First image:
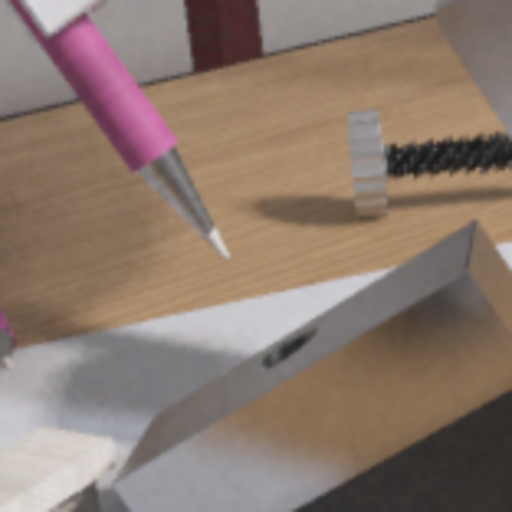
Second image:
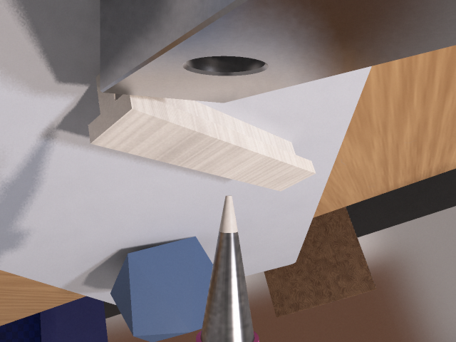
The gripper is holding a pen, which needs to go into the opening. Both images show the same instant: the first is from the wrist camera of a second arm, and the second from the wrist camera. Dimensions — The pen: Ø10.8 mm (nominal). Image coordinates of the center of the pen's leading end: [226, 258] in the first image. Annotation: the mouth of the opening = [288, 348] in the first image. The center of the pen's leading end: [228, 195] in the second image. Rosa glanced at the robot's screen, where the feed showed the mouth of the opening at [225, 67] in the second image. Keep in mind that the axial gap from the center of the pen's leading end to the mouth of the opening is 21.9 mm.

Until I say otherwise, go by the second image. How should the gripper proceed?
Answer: It's lined up and straight, so slide it straight in.
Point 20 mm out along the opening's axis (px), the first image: [230, 266]
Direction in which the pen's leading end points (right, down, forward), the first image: [0.58, 0.81, 0.08]
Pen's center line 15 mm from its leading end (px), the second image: [227, 283]
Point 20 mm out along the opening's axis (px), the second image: [224, 184]
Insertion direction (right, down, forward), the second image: [0.01, -1.00, -0.03]
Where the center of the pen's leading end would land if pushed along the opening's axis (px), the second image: [229, 66]
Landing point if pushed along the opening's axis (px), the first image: [290, 347]
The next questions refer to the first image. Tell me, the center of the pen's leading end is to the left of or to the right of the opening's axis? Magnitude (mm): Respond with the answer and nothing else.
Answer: 0 mm
